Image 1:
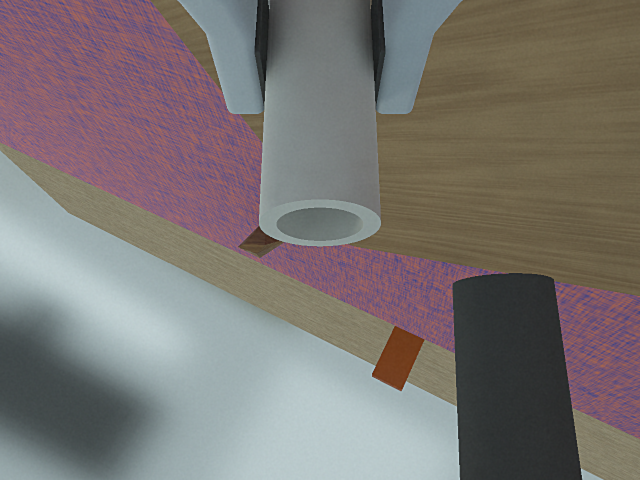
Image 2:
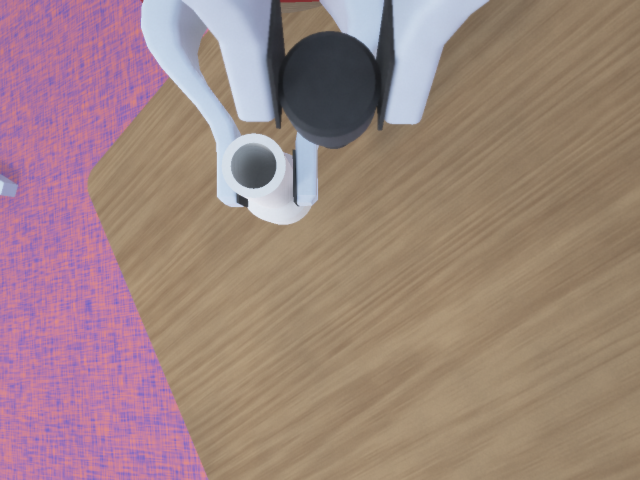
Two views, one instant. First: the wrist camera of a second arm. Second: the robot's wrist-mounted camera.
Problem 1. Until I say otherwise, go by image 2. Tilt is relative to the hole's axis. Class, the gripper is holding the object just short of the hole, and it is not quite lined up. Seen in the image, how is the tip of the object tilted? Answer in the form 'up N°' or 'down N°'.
up 4°
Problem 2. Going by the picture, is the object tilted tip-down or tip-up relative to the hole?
tip-up
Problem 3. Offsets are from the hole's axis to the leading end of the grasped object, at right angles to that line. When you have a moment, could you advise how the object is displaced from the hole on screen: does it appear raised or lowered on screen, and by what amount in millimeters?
Raised, 8 mm
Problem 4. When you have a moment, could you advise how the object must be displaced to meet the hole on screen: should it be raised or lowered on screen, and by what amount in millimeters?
Lowered, 8 mm
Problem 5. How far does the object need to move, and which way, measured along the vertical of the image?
8 mm toward the bottom
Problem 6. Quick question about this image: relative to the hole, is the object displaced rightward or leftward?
It's displaced rightward.
